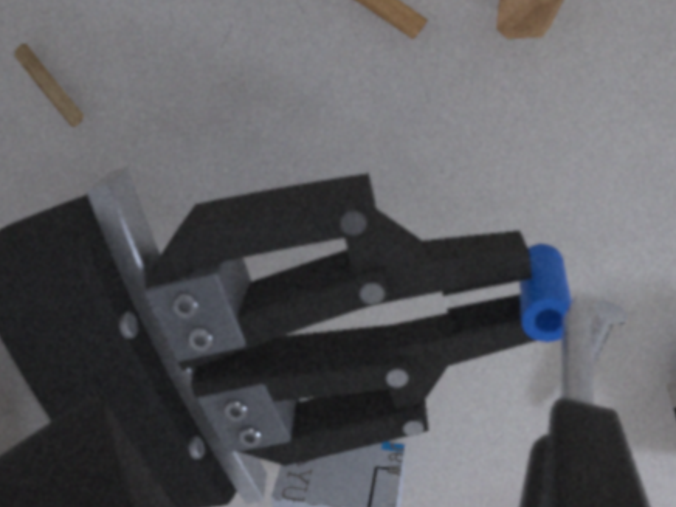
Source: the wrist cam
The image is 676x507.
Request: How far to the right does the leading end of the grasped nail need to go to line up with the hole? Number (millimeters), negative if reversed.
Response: -6.0

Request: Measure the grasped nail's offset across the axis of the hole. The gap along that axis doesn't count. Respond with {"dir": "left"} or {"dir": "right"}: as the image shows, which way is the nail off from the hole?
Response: {"dir": "right"}

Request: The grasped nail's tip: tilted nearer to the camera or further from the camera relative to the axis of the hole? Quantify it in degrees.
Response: 4 degrees nearer

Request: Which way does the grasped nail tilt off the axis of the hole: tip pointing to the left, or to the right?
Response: right

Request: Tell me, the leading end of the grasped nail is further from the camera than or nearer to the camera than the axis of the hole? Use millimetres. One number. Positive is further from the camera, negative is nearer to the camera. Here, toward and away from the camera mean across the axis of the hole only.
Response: -5.6

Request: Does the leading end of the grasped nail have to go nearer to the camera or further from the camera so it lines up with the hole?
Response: further
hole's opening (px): (548,320)
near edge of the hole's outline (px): (546,309)
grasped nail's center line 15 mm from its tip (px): (576,351)
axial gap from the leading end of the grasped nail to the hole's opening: 1.9 mm
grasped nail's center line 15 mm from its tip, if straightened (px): (586,345)
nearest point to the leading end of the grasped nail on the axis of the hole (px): (549,326)
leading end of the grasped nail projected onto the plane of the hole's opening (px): (575,291)
